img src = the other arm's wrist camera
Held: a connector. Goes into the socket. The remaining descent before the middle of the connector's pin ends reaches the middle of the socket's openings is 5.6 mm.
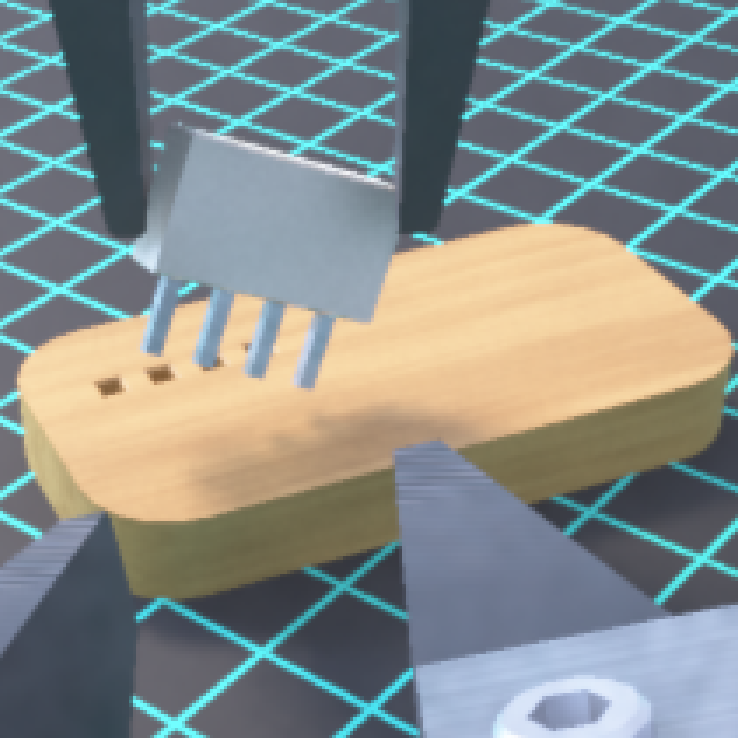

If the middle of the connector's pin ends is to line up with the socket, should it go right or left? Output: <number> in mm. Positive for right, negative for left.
-3.7

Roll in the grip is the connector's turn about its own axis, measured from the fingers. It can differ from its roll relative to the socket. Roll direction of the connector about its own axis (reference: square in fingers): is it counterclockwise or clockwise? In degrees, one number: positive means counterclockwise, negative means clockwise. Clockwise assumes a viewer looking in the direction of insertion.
24

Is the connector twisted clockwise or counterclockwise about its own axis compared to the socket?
clockwise

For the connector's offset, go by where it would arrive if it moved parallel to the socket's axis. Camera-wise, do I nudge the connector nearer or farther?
farther

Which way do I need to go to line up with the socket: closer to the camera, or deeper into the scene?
Deeper into the scene.

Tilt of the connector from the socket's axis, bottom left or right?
left

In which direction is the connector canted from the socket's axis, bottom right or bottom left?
left

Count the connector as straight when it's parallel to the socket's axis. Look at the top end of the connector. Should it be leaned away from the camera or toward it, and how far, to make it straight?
Toward the camera, 22 degrees

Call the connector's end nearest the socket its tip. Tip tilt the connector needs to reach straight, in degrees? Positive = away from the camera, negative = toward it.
+22°

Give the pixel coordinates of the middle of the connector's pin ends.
(228, 370)

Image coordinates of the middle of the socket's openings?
(187, 367)

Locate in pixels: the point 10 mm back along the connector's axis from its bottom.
(260, 261)

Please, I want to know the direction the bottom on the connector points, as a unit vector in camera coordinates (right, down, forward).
[-0.28, 0.92, 0.27]

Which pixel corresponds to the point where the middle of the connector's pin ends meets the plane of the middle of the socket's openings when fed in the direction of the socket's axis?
(229, 422)

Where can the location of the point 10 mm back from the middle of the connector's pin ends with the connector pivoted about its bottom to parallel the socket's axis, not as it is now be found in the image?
(225, 271)
